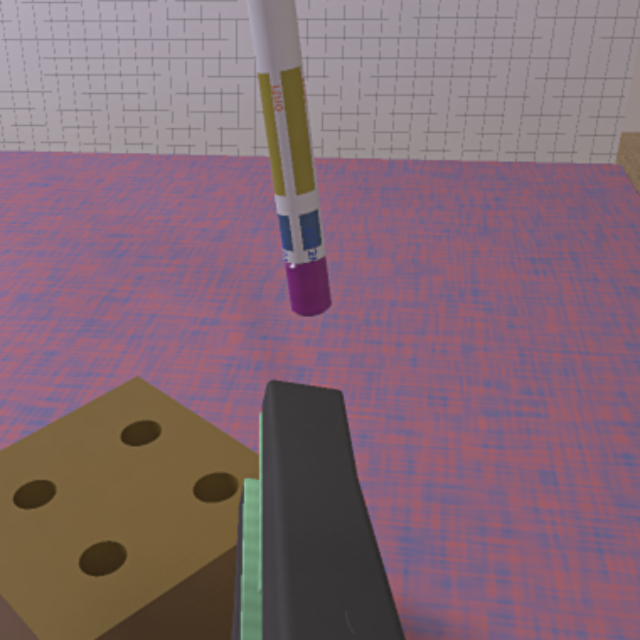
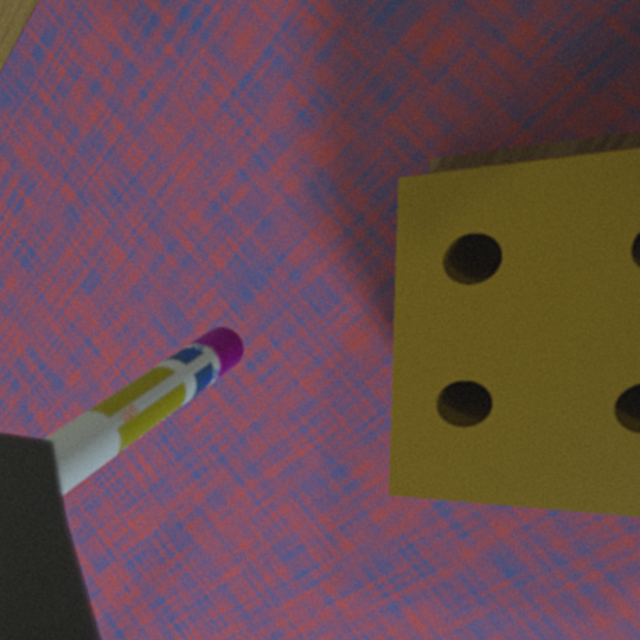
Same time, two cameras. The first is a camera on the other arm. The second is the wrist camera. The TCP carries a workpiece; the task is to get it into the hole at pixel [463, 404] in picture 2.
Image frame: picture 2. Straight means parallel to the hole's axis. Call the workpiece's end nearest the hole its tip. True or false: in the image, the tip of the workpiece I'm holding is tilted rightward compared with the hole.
True
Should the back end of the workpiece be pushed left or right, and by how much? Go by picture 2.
Right, 2.9°
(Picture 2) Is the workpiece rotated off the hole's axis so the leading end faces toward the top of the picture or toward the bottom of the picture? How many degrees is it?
7.1° up
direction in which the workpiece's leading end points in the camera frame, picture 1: [0.18, 0.86, 0.48]
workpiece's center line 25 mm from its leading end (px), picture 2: (166, 387)
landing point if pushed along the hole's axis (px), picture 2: (253, 331)
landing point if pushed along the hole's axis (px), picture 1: (319, 377)
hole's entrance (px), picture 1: (141, 433)
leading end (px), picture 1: (311, 310)
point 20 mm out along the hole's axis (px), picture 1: (120, 355)
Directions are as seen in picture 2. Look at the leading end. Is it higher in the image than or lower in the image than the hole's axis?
higher
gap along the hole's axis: 17.2 mm
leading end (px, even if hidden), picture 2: (224, 346)
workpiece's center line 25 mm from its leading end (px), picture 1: (296, 194)
